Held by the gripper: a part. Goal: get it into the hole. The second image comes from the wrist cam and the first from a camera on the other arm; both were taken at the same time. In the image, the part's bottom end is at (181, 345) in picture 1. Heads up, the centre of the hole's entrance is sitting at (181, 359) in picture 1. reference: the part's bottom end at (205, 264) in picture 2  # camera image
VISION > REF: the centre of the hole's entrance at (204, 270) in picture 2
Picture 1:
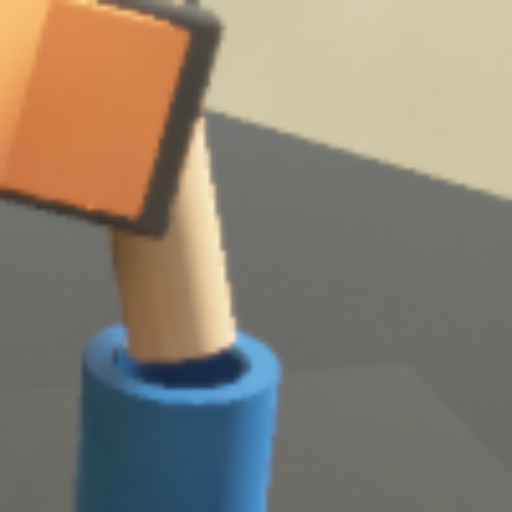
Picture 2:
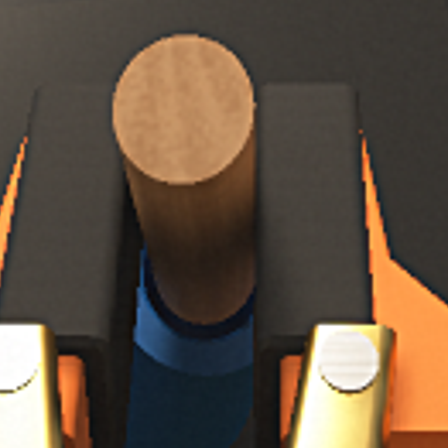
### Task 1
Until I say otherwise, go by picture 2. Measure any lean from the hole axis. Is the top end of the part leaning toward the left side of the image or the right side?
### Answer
Left side
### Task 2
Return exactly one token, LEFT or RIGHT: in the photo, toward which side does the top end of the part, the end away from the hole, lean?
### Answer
LEFT
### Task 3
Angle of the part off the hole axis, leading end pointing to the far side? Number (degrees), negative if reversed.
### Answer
15
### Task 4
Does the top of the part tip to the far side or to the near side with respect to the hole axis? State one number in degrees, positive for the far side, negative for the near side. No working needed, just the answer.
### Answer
-15
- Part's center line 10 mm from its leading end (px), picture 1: (166, 251)
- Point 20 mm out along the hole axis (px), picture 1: (196, 178)
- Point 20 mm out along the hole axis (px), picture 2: (233, 179)
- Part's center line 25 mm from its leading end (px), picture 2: (196, 202)
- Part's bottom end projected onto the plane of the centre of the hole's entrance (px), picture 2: (203, 271)
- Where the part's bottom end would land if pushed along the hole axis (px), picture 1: (180, 359)
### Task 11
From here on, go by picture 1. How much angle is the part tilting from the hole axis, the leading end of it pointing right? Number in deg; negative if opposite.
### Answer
13
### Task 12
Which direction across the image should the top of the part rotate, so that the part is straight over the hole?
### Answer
Right
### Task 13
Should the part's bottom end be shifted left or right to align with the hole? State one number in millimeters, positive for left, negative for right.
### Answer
0
